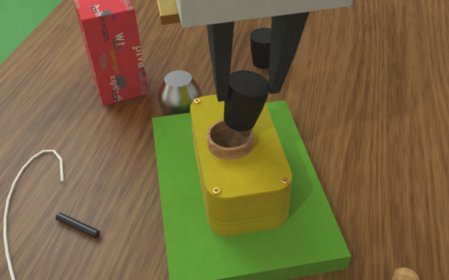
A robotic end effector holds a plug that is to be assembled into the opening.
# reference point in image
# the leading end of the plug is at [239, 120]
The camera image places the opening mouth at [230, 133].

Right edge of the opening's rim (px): [250, 133]
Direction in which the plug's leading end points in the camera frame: [-0.18, 0.72, 0.67]
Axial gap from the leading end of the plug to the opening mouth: 3 mm
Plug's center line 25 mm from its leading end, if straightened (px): [239, 88]
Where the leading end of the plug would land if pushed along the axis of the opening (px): [239, 124]
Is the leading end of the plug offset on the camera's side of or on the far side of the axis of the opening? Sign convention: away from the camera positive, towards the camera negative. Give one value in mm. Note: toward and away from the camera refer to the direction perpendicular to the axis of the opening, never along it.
8
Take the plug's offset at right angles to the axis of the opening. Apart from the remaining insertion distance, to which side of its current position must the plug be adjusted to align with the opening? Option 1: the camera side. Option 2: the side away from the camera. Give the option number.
1
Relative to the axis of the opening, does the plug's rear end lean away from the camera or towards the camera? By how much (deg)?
Away, 1 degree
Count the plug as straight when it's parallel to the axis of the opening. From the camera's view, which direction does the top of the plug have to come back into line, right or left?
Left
